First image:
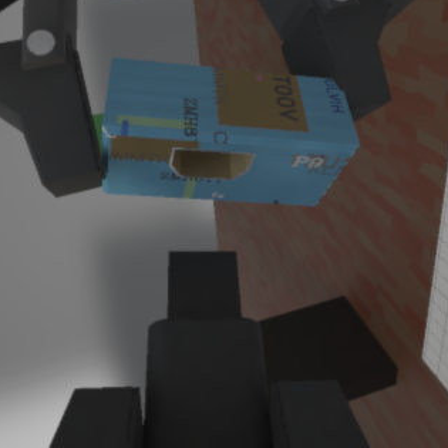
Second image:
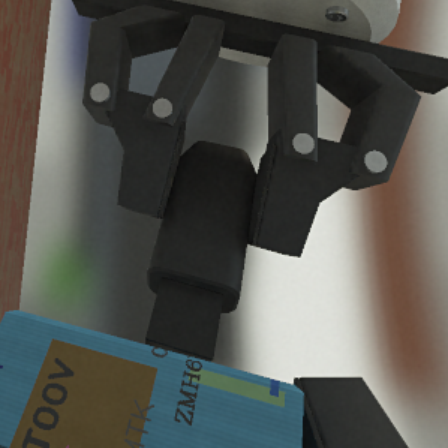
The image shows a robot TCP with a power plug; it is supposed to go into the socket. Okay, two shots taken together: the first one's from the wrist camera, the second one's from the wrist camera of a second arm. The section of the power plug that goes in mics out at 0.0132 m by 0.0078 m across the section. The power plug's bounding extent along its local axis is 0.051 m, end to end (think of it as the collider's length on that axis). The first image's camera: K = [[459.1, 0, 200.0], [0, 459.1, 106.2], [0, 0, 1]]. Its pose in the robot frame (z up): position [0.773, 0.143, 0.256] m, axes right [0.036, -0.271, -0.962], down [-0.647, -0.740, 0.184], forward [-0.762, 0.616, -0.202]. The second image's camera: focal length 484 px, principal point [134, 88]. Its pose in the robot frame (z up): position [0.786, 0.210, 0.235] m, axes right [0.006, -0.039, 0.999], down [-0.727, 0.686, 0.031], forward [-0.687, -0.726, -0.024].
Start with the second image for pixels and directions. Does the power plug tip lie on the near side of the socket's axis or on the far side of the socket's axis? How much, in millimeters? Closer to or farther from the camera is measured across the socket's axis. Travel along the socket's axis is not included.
far side, 20.8 mm

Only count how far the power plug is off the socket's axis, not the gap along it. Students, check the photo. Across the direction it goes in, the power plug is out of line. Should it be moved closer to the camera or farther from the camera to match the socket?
Closer

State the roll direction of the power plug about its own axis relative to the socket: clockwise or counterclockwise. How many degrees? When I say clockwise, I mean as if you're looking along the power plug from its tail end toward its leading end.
counterclockwise, 7 degrees

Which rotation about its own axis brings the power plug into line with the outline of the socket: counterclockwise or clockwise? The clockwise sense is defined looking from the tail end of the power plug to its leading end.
clockwise

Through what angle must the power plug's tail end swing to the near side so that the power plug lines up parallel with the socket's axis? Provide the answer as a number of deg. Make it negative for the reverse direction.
-1
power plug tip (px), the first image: [201, 258]
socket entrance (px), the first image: [210, 165]
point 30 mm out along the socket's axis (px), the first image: [218, 351]
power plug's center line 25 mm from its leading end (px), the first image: [206, 406]
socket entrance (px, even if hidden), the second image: [167, 366]
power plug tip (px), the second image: [177, 356]
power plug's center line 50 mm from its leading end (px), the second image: [219, 159]
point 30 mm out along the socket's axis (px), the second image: [203, 205]
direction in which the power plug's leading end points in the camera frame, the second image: [-0.28, 0.67, -0.69]
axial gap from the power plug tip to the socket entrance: 8.7 mm
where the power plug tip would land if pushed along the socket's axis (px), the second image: [167, 406]
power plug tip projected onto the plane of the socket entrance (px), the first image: [200, 218]

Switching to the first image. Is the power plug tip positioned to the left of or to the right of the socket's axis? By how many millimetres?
left, 2.3 mm

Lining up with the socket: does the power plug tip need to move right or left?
right
